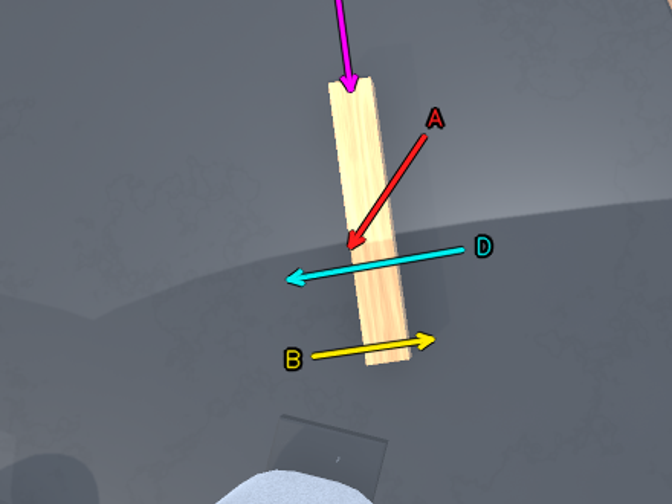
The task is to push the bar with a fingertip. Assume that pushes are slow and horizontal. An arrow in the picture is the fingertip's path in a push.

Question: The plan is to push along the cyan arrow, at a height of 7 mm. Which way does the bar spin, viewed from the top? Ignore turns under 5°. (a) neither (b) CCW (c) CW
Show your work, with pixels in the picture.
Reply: The push goes from [462, 249] to [289, 279].
In the picture, it goes mostly left.
The center of mass is at [370, 221].
The push's line passes below the center of mass.
Pushing left, below the center of mass, turns it clockwise.
Answer: c
